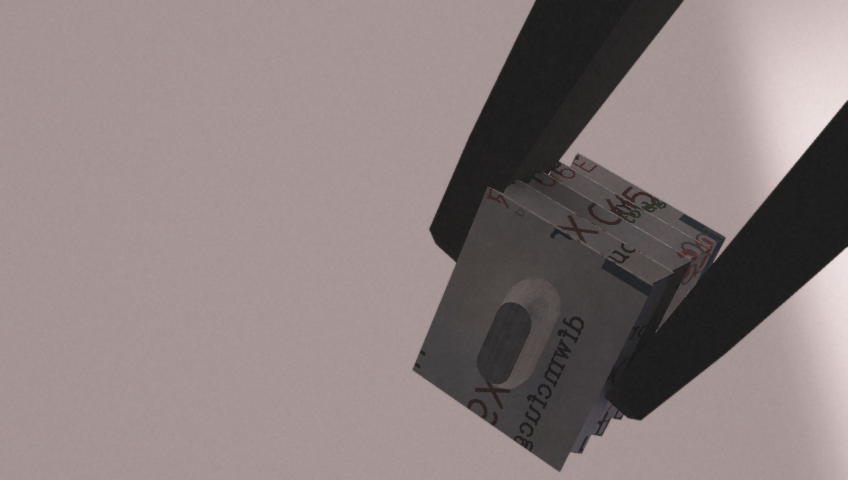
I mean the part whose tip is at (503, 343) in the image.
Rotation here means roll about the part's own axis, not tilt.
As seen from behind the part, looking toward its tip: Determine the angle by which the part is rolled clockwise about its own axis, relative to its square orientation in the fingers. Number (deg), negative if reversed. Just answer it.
+11
